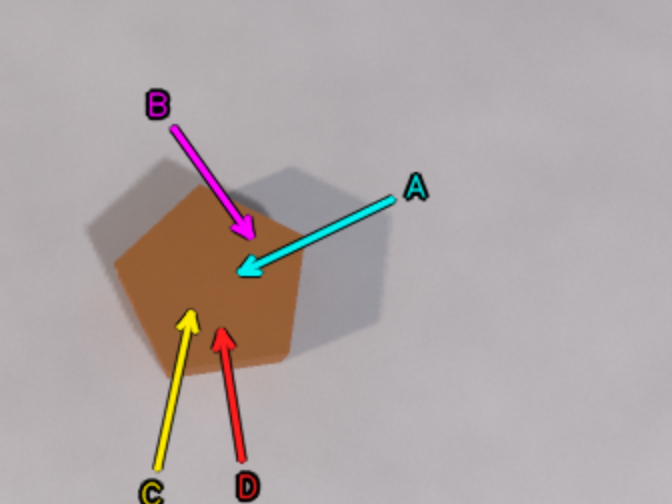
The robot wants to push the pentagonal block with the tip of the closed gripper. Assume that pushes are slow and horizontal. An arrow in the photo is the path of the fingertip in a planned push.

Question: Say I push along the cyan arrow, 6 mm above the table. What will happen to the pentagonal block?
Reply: It slides along with almost no turn.
